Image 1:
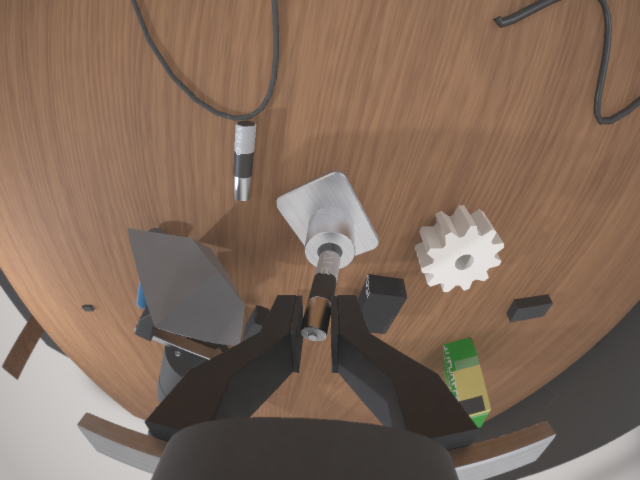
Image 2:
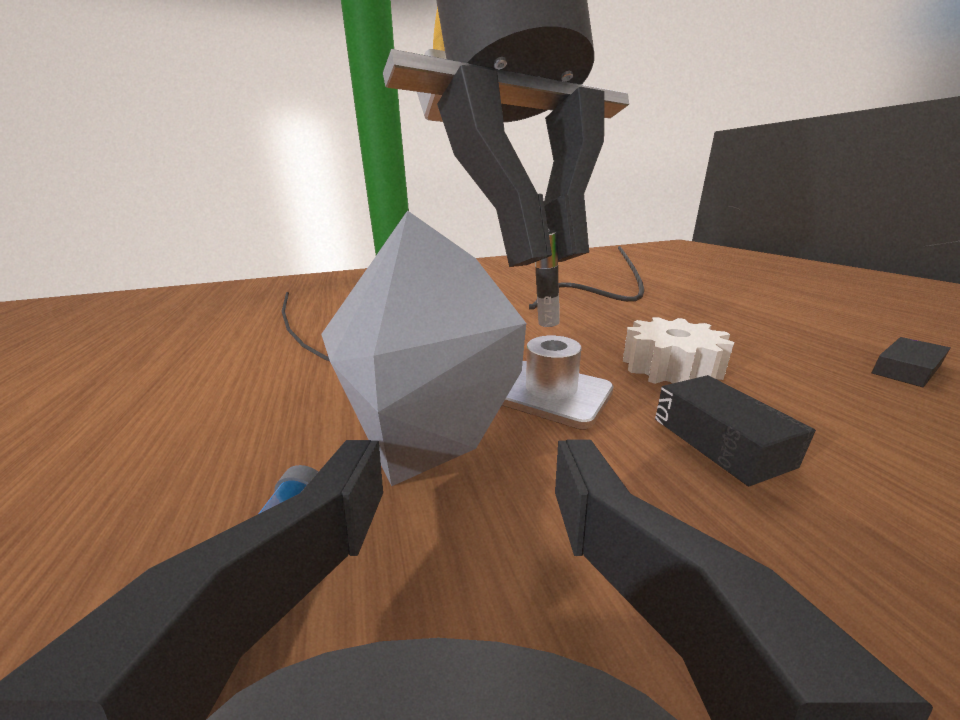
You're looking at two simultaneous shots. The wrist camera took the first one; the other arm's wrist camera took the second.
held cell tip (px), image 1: [330, 258]
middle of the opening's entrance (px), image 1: [329, 252]
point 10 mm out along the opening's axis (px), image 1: [329, 265]
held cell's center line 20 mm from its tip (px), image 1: [323, 288]
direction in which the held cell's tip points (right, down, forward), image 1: [0.16, -0.60, 0.78]
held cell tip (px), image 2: [549, 323]
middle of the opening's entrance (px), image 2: [553, 345]
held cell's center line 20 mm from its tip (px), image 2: [547, 284]
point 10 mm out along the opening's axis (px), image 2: [555, 326]
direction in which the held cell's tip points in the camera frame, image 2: [0.13, 0.87, 0.48]
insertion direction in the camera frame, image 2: [0.03, 0.90, 0.43]
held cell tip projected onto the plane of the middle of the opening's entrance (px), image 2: [548, 341]
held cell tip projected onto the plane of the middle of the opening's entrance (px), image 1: [330, 245]
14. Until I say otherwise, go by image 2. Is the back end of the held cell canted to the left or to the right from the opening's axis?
left
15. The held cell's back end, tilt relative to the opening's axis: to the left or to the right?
left
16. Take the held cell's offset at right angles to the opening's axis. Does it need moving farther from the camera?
No.
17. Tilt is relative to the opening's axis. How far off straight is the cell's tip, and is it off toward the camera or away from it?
4°, away from the camera
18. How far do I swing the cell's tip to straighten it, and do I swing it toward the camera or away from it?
4°, toward the camera
